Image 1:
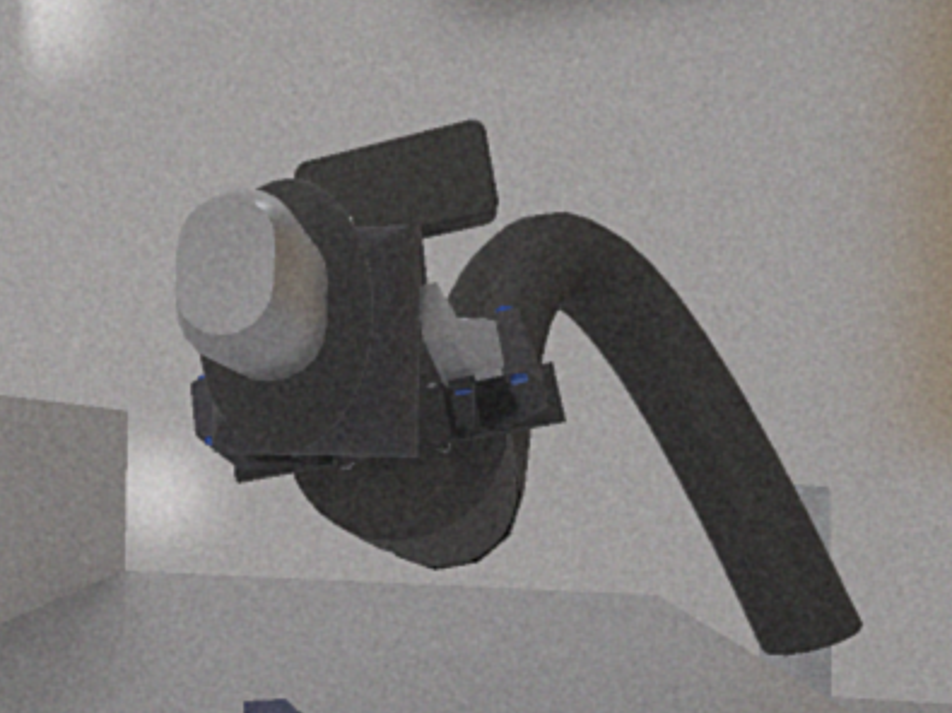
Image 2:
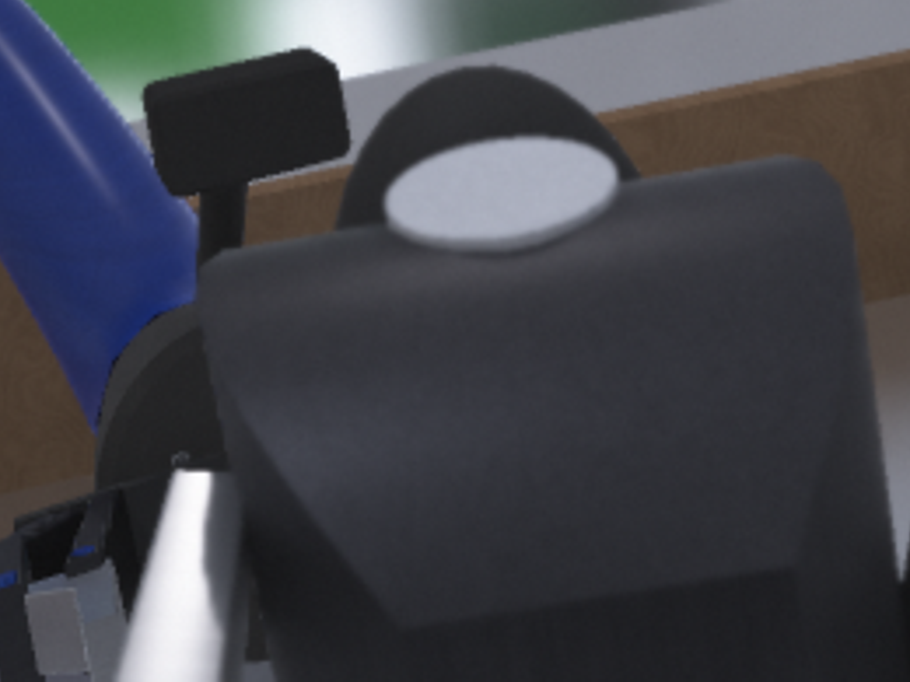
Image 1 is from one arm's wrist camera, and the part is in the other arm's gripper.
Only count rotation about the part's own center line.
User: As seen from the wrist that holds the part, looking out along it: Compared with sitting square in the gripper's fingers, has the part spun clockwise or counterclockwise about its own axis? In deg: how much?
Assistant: Counterclockwise, 12 degrees

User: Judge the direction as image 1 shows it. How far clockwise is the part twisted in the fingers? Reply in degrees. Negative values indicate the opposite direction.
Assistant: 12

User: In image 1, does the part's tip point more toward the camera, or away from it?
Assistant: Toward

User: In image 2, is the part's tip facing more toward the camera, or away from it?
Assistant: Away
